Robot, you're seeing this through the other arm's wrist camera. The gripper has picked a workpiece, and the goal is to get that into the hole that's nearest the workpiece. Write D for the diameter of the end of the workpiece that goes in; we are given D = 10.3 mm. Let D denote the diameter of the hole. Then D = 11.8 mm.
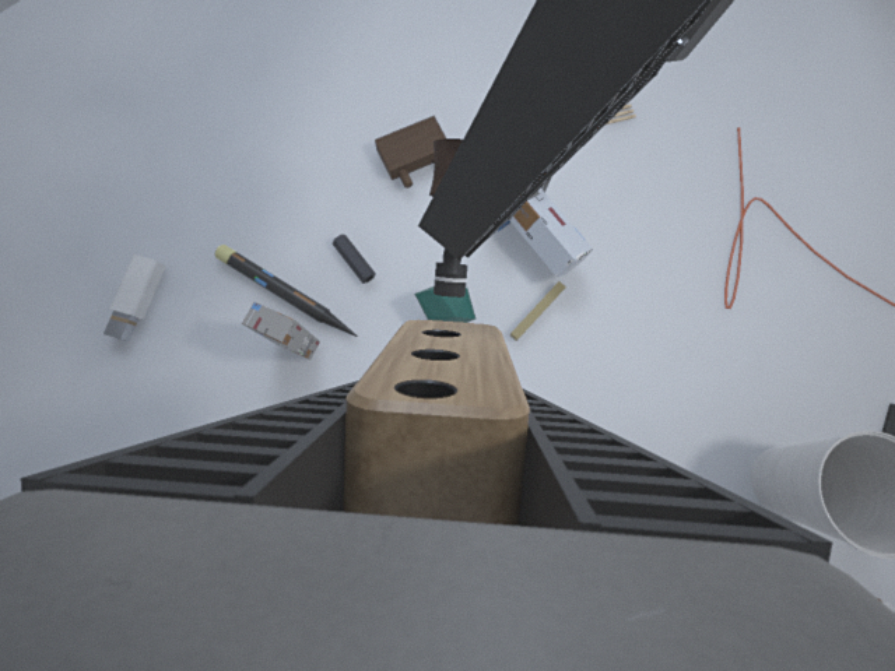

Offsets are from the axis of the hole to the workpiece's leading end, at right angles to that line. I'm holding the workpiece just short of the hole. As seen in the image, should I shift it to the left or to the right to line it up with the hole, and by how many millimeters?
To the left, 1.7 mm
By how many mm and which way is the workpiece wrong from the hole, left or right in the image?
1.7 mm right
